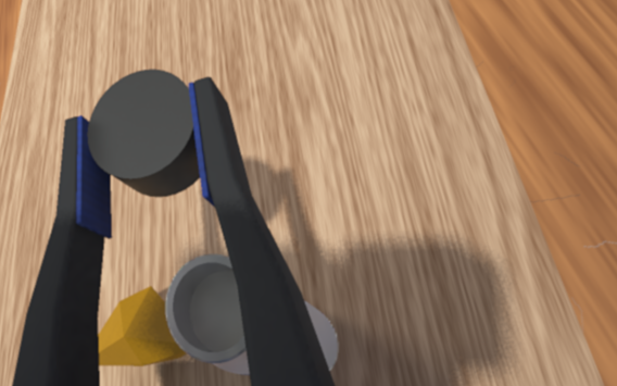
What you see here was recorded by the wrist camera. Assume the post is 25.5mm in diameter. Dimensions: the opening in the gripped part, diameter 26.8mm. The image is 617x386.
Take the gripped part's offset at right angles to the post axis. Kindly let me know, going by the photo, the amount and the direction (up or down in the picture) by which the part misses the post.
Up, 42.6 mm
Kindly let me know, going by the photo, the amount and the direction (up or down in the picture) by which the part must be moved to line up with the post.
Down, 42.6 mm
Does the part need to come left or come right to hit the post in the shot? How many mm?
Right, 7.5 mm
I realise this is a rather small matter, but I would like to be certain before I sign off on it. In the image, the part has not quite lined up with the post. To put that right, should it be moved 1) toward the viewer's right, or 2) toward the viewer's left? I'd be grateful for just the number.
1
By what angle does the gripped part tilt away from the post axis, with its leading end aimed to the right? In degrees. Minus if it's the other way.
-2
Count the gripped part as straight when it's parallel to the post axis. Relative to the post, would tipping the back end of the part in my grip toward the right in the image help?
No
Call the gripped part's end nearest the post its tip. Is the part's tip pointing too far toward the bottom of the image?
No
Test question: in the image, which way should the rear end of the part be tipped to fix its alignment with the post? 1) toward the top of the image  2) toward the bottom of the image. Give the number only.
1
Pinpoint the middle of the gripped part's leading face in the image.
(164, 144)
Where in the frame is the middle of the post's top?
(210, 305)
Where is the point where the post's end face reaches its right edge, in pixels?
(258, 301)
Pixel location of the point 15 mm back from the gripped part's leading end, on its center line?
(142, 124)
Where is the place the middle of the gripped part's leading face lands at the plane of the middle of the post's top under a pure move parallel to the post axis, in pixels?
(175, 155)
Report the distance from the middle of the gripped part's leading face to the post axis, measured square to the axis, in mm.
43.3 mm
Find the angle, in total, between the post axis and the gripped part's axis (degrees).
3°
